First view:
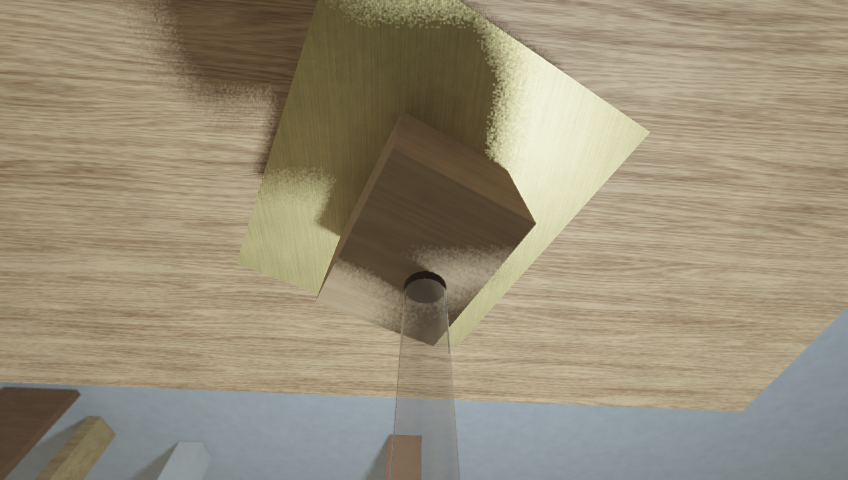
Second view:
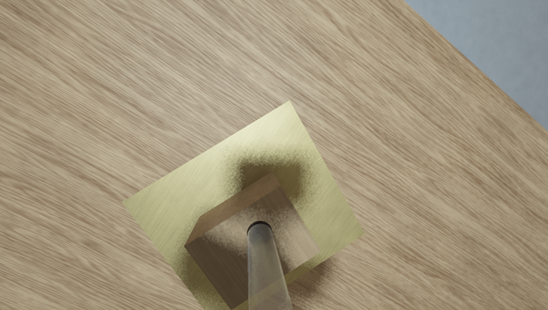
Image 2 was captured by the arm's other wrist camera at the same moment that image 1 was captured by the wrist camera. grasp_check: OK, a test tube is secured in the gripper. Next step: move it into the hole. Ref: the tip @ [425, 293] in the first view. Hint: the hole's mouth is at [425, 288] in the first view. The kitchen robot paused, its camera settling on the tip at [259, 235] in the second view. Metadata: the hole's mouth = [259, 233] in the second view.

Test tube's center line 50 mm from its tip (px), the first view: [424, 425]
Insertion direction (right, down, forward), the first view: [0.00, -0.54, 0.84]
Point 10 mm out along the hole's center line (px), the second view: [260, 240]
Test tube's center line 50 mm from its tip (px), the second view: [268, 292]
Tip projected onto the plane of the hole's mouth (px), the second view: [259, 233]
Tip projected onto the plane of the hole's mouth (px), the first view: [425, 288]
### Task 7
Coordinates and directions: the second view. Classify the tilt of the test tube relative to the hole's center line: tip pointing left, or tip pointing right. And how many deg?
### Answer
0°
